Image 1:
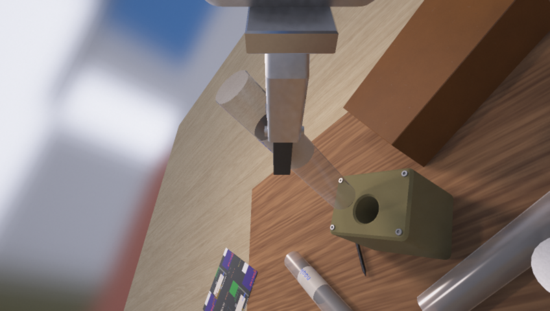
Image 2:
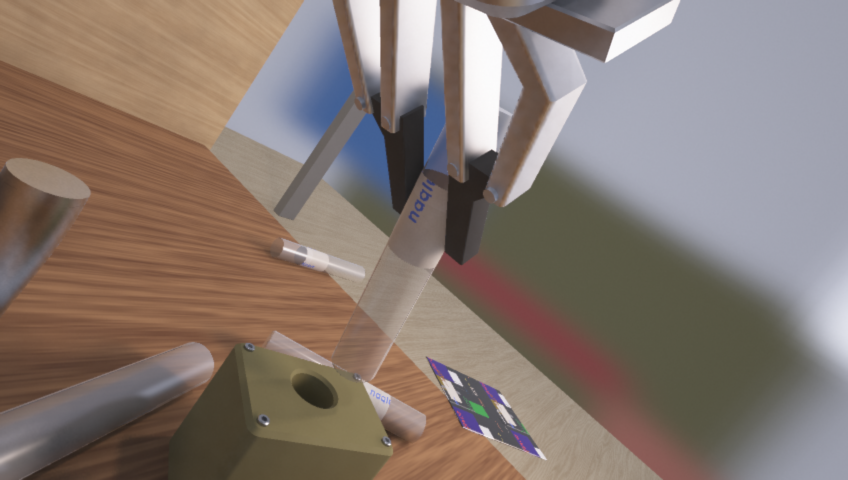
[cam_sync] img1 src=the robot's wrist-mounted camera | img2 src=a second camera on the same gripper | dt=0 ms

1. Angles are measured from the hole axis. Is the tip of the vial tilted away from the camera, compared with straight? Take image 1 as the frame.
Yes
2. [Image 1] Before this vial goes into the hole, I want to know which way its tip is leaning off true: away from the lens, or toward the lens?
Away from the lens
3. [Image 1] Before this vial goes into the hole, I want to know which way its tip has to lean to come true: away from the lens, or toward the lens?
Toward the lens
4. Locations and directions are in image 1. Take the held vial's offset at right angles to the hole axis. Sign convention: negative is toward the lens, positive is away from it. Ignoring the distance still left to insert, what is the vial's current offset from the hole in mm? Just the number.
8.4
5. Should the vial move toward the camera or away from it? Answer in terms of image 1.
toward
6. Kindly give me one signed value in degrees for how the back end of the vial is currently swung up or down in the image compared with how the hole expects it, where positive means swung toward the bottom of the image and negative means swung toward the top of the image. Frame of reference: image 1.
-11.6°
